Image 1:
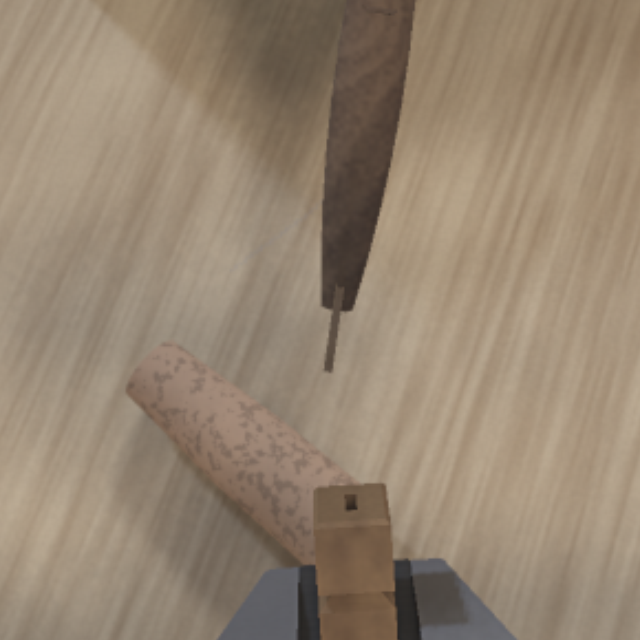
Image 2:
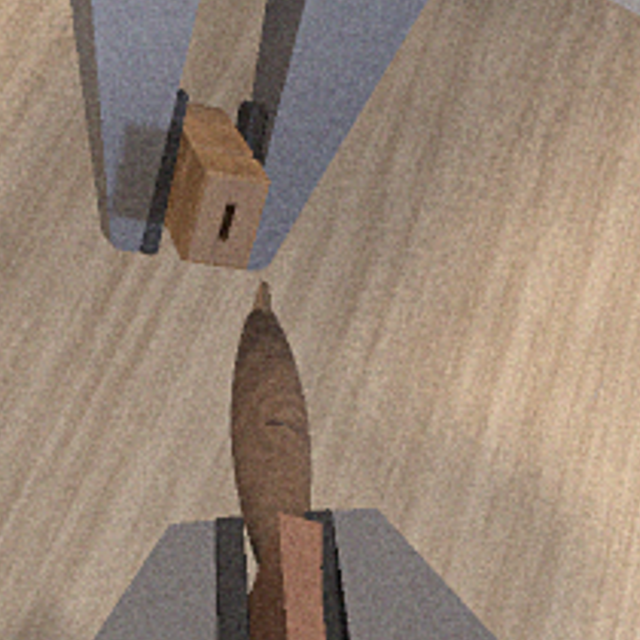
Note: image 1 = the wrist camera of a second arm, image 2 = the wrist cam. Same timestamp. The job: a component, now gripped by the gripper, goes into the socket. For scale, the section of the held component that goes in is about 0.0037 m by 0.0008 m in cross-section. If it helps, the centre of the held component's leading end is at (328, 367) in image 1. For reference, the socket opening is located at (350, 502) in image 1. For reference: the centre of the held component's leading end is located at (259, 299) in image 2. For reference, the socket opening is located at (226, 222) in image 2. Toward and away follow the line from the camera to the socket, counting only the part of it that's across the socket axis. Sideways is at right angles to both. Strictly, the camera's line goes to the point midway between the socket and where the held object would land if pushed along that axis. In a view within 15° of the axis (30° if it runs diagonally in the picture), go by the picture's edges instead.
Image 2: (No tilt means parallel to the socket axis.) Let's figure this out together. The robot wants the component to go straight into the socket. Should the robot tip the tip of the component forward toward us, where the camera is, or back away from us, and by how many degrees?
Forward toward us, 7 degrees.
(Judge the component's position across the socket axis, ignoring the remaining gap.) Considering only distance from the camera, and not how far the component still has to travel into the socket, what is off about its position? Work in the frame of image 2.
It is too far from the camera
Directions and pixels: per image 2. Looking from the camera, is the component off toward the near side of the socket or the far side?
Far side
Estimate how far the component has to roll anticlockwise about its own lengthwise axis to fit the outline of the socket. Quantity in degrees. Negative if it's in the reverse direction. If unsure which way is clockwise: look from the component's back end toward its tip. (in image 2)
3
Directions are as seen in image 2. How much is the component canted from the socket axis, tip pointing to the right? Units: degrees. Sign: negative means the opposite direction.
9
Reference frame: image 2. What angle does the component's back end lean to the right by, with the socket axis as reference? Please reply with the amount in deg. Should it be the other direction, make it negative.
-9
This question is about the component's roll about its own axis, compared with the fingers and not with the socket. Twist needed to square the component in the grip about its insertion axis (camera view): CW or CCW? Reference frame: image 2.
CCW
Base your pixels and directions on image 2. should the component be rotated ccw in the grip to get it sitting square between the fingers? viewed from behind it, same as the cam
yes
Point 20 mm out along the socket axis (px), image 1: (337, 282)
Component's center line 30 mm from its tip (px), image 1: (376, 29)
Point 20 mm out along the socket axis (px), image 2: (275, 308)
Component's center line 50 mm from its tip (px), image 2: (282, 591)
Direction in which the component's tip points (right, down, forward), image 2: [-0.03, -0.31, 0.95]
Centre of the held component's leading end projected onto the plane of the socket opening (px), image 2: (232, 249)
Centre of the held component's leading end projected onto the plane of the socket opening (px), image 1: (336, 492)
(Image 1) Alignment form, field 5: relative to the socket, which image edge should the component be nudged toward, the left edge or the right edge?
Right edge
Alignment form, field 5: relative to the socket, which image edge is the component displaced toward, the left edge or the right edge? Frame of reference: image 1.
Left edge
